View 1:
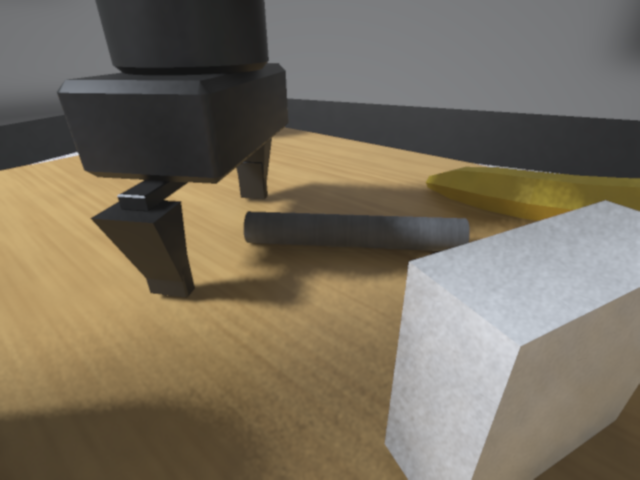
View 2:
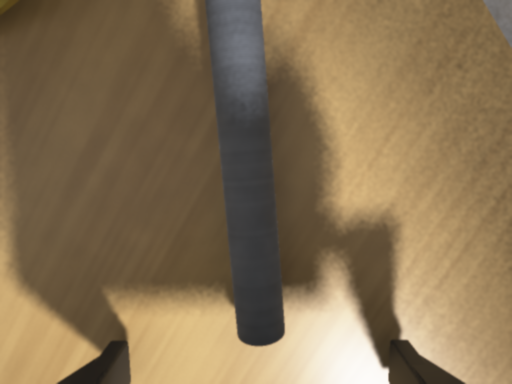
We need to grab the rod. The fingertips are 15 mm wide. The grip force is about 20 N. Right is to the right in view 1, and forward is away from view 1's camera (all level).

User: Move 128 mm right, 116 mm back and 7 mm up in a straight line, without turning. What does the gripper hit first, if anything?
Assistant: The rod
